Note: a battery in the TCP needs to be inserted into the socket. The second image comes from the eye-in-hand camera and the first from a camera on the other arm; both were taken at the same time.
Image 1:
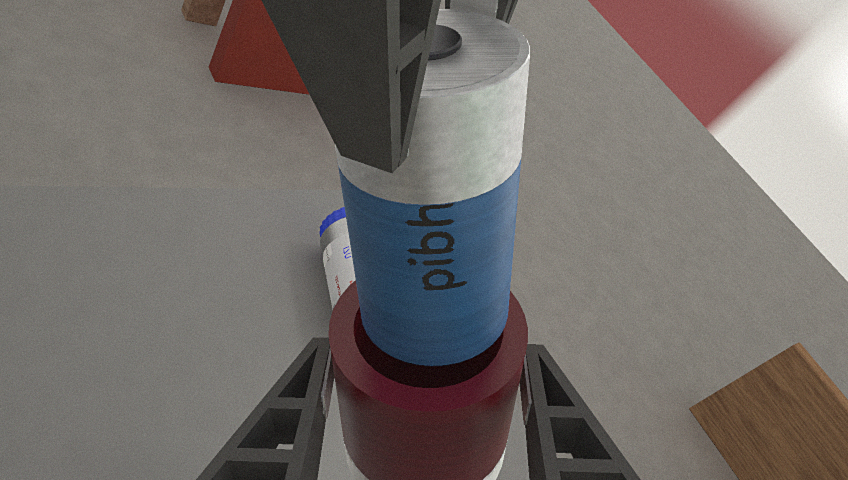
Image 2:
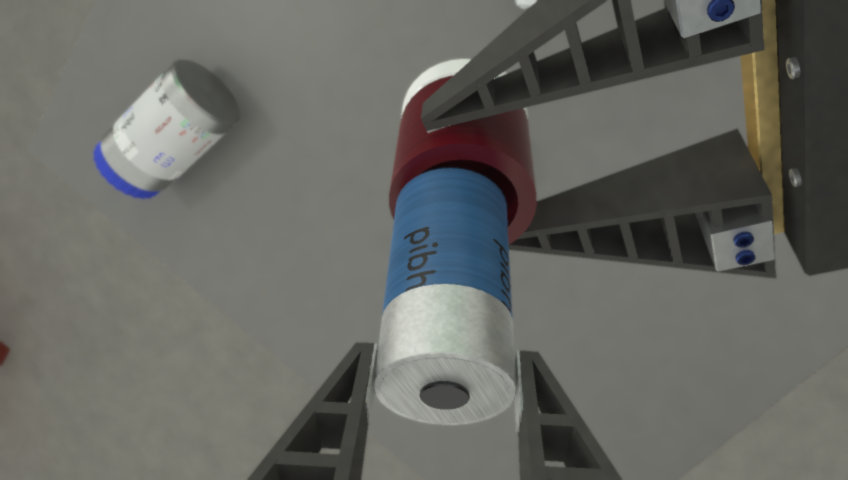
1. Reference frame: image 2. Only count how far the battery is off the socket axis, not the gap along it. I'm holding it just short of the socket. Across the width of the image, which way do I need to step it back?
To the right.

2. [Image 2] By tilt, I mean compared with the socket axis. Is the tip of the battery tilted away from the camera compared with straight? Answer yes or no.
no
